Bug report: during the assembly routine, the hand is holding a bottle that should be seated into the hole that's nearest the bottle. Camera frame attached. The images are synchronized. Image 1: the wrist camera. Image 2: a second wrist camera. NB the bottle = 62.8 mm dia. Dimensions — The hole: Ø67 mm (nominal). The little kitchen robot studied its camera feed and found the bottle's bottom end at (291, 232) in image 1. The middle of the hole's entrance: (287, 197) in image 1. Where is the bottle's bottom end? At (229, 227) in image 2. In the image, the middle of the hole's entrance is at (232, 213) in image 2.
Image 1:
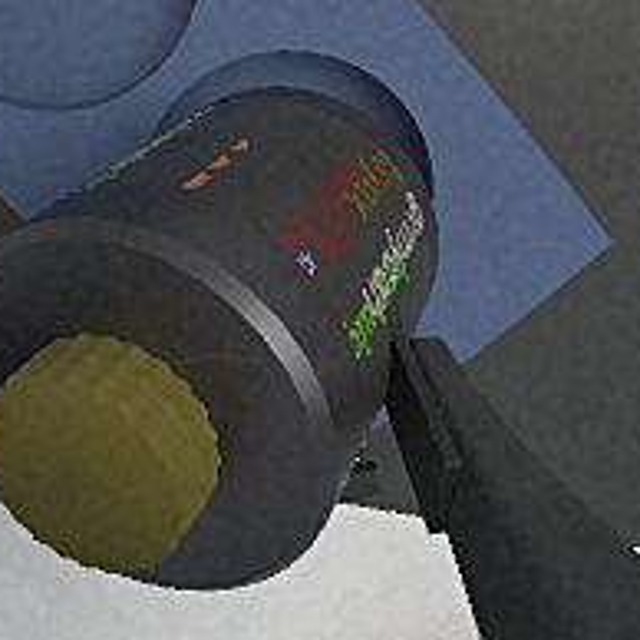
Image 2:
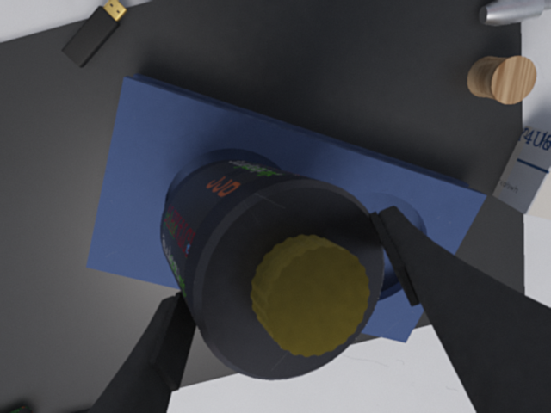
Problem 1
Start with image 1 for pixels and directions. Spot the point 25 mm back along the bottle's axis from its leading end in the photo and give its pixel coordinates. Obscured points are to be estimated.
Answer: (248, 284)

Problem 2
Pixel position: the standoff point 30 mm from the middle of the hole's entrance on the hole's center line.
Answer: (292, 254)

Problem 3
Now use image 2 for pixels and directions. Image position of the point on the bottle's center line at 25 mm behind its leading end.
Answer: (247, 241)

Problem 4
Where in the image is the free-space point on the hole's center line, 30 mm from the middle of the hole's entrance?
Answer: (230, 240)

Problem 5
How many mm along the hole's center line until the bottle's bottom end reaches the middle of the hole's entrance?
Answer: 17.6 mm

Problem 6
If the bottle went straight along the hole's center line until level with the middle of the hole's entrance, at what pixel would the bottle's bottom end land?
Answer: (230, 212)

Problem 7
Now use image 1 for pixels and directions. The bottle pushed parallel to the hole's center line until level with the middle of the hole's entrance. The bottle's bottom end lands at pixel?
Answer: (289, 201)

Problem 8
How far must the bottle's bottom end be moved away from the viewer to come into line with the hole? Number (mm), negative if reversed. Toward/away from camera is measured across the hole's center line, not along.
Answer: -1.0

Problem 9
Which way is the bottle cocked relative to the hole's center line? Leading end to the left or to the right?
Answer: Right

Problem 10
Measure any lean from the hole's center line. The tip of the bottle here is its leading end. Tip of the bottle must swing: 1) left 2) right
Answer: 1

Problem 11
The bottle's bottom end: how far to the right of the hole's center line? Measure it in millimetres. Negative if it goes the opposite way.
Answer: +0.3
